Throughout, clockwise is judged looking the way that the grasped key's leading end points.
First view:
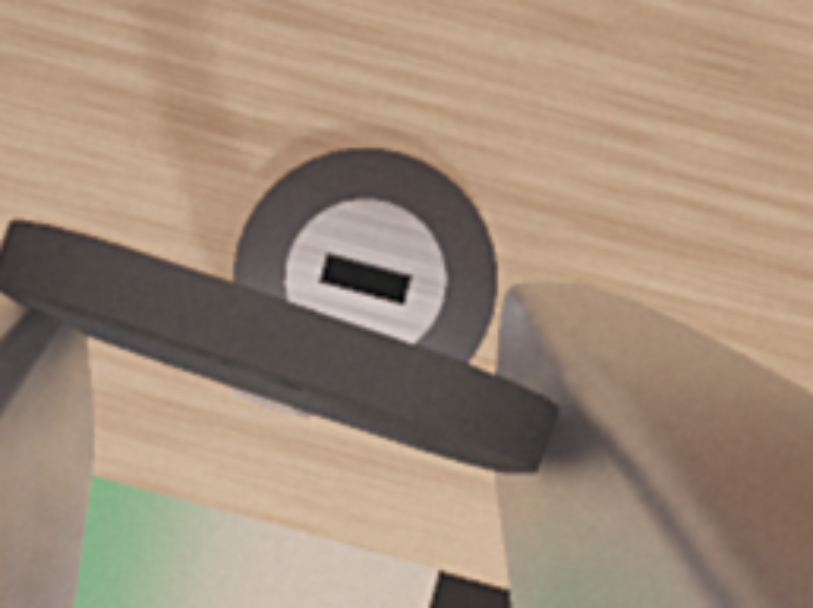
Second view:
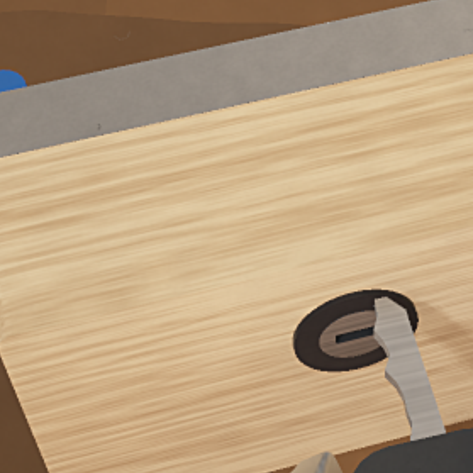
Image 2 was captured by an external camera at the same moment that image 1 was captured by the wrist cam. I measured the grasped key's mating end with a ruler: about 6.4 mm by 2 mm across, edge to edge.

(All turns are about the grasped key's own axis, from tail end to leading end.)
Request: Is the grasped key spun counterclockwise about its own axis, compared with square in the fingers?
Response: no

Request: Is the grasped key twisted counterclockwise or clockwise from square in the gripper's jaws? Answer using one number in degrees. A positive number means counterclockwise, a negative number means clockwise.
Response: -19
